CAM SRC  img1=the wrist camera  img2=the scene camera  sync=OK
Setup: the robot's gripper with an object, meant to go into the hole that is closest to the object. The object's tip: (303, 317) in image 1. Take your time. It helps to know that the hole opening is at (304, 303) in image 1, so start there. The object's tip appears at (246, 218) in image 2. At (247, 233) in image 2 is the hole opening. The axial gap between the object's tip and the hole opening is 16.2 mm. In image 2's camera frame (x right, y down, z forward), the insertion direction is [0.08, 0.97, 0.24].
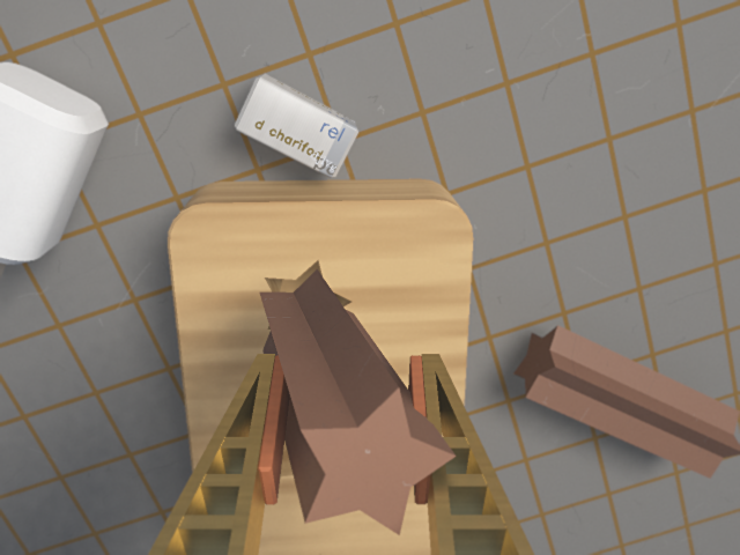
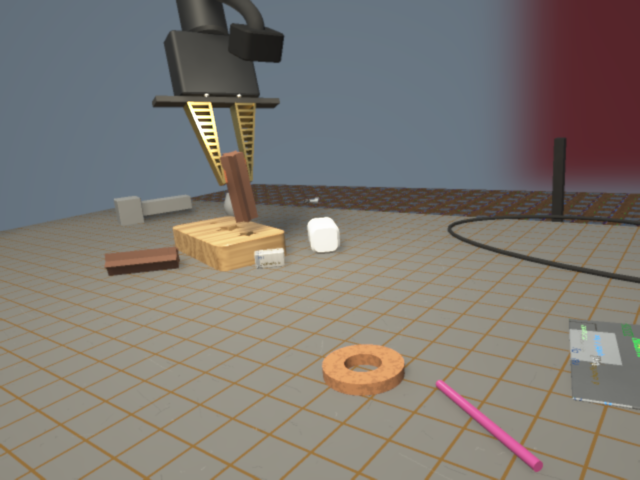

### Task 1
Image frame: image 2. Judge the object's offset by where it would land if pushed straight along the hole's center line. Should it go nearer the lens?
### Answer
No
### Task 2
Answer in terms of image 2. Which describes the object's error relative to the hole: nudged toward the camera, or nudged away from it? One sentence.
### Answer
It's nudged toward the camera.
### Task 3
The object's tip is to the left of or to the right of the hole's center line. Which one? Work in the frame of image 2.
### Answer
right
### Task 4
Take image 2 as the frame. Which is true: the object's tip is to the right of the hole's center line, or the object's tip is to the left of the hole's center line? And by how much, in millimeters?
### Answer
1.1 mm right
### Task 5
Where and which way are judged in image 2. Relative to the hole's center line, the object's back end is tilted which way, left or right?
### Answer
left
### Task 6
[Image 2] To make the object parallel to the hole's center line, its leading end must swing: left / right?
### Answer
left
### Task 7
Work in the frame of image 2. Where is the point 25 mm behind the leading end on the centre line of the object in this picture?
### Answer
(241, 195)
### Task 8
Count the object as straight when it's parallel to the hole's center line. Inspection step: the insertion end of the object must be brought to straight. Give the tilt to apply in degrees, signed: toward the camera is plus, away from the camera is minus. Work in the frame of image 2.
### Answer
9°
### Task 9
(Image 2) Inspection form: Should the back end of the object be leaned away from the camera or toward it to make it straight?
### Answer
The back end should be leaned 9° away from the camera.
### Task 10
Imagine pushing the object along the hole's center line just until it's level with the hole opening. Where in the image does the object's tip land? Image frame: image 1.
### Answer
(305, 292)
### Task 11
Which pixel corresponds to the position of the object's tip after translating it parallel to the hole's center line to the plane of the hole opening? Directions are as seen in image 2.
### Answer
(248, 234)
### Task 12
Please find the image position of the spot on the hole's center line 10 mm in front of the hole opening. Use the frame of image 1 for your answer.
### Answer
(303, 318)
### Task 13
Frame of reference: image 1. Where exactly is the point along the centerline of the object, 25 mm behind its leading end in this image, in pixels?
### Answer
(320, 355)
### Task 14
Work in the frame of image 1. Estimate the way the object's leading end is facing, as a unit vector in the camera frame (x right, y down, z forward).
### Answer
[-0.23, -0.25, 0.94]
